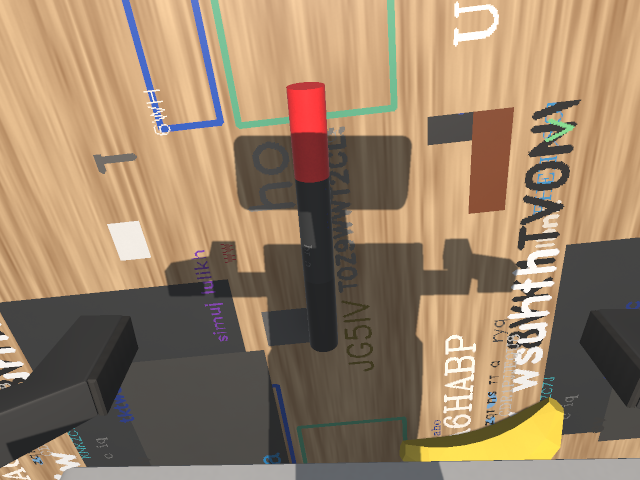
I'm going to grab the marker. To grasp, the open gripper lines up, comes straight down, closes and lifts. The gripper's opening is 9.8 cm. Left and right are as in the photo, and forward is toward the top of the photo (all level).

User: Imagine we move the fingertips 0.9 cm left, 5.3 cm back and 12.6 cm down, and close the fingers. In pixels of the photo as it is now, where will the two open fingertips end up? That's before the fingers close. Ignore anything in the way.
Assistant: [219, 248] and [412, 246]

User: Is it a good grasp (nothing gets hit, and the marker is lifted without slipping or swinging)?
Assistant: Yes.

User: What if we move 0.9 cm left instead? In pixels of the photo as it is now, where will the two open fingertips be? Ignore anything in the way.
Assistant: [92, 332] and [542, 326]
